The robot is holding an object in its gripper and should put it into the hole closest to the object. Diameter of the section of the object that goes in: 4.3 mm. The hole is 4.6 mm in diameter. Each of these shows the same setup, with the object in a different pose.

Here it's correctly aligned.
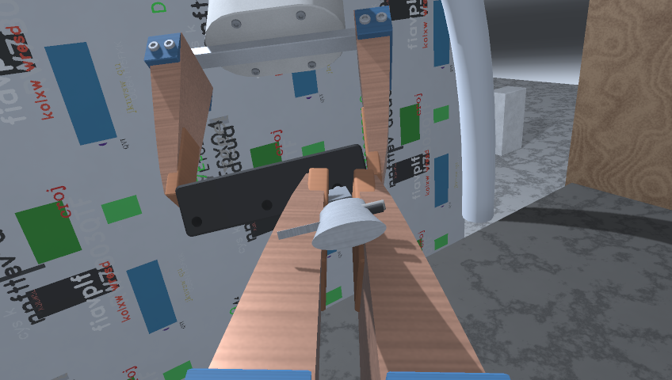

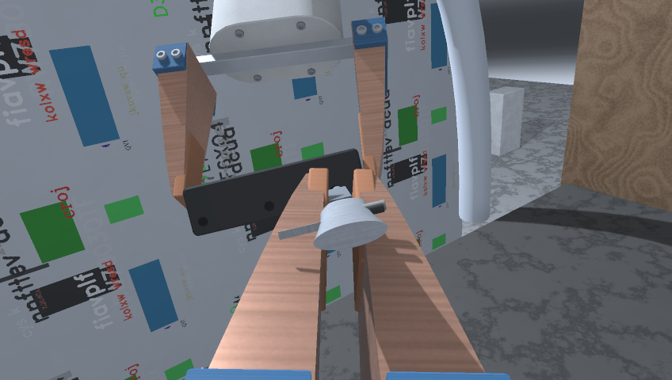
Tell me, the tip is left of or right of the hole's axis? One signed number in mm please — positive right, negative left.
0.4
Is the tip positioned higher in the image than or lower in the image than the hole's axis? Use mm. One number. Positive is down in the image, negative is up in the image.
-1.7
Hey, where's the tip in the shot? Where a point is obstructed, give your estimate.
(337, 191)
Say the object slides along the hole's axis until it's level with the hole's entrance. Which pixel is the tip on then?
(336, 186)
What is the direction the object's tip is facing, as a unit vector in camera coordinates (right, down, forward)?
[-0.02, -0.07, 1.00]

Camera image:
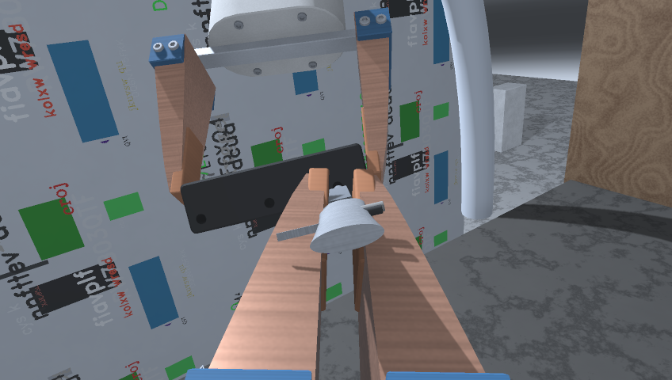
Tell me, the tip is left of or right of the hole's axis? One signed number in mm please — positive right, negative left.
0.0
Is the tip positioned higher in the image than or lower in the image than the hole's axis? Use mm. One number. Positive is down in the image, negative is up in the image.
-0.1
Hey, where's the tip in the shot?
(338, 190)
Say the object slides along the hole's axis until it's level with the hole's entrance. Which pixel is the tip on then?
(337, 186)
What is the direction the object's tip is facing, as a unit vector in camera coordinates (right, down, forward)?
[-0.01, -0.08, 1.00]

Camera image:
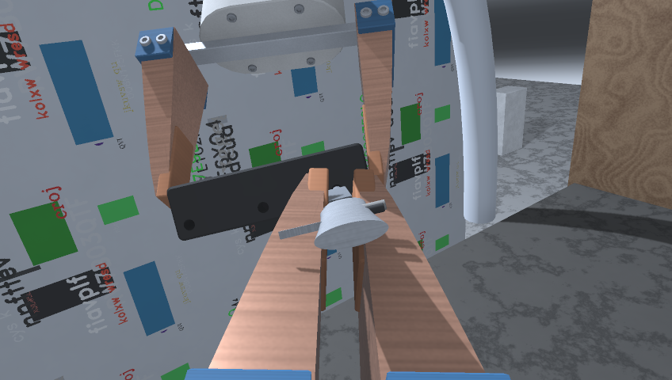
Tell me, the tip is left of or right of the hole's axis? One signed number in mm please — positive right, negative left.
0.0
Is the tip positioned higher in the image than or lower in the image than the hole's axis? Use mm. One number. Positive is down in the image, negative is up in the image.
0.0
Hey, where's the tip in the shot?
(337, 191)
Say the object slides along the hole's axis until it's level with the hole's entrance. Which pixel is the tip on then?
(336, 190)
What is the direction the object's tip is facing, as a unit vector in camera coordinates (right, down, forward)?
[-0.02, -0.07, 1.00]

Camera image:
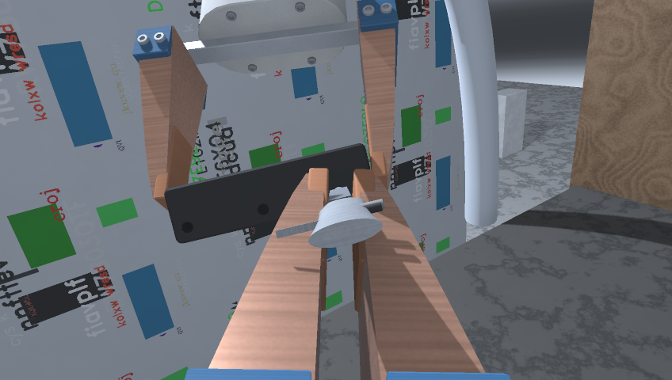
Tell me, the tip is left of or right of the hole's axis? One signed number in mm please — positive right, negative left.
0.0
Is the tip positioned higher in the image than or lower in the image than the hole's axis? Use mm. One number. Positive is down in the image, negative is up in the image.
-0.1
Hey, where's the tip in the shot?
(339, 192)
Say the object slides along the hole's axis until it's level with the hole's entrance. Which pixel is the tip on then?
(339, 191)
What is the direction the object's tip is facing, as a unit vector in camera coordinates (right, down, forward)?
[0.00, -0.06, 1.00]
